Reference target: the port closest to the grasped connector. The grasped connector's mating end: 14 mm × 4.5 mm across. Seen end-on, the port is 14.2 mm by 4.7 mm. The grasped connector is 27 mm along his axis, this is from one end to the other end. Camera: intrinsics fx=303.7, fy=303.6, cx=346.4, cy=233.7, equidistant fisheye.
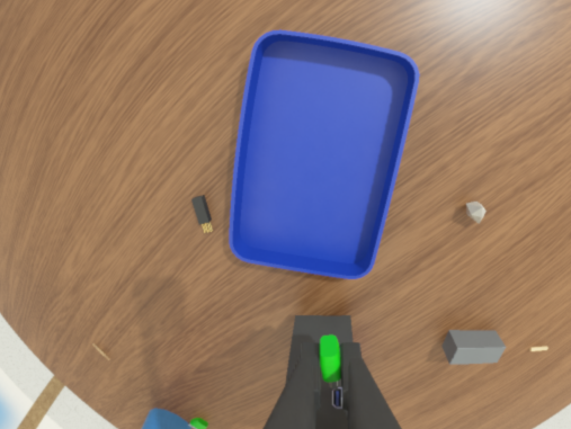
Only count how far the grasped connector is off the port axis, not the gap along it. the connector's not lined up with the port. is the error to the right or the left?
to the left

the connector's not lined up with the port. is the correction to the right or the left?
to the right

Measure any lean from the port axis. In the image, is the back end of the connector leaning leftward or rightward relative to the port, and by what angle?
Leftward, 5°

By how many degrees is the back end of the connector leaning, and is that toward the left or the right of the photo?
5°, toward the left.
